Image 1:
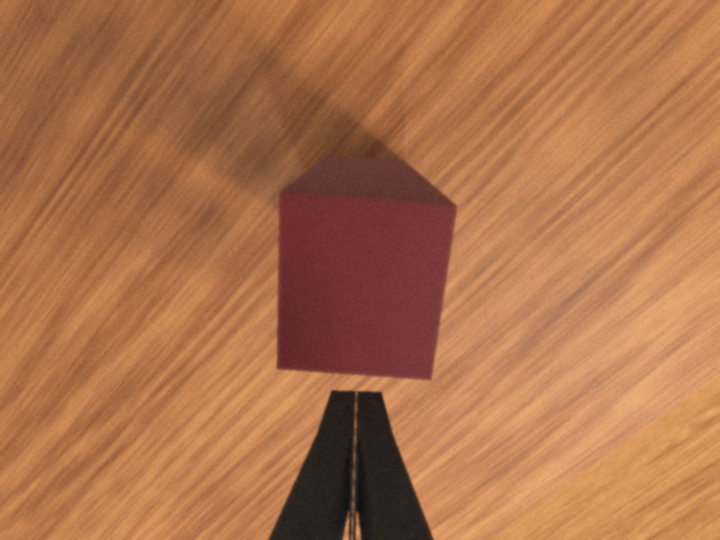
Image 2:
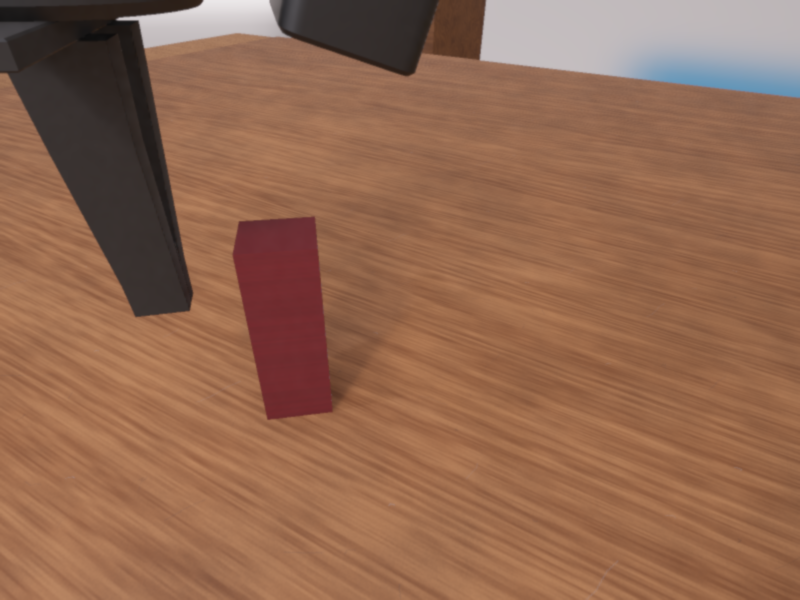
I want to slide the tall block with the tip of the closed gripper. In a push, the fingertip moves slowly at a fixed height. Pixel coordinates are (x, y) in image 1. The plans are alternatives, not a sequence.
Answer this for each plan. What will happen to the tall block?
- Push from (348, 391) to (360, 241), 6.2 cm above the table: It starts to tip over.
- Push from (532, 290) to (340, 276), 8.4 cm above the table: It starts to tip over.
